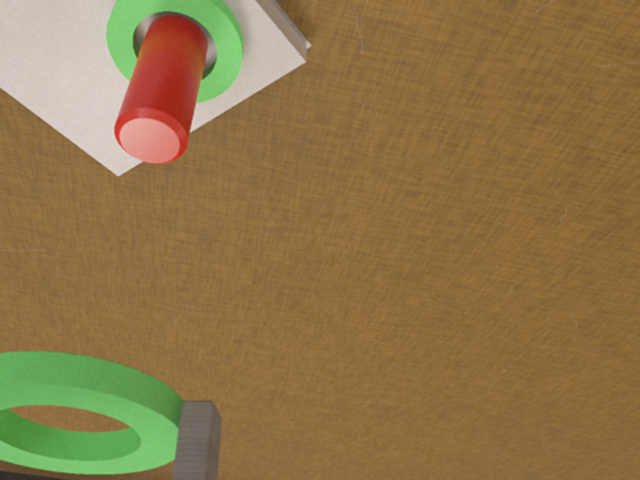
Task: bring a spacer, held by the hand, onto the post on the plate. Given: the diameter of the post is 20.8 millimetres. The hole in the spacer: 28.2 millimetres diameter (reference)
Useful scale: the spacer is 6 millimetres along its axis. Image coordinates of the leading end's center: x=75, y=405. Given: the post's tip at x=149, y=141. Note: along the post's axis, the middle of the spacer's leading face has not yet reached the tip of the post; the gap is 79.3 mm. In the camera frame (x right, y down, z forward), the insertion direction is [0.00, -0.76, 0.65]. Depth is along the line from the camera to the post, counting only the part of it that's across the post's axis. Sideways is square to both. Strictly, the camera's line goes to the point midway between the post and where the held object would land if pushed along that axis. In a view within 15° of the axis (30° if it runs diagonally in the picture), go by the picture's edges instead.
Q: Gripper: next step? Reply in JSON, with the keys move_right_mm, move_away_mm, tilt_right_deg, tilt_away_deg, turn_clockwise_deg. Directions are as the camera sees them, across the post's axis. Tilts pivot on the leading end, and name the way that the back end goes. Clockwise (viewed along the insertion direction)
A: {"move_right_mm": 0.3, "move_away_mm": 0.0, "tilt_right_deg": 0, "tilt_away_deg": 0, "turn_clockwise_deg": 0}
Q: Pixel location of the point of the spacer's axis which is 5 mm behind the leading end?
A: x=68, y=429
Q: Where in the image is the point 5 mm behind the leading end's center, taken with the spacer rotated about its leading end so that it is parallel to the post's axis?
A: x=68, y=429
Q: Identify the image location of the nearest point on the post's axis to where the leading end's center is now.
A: x=76, y=405
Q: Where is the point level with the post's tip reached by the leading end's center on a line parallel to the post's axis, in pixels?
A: x=148, y=141
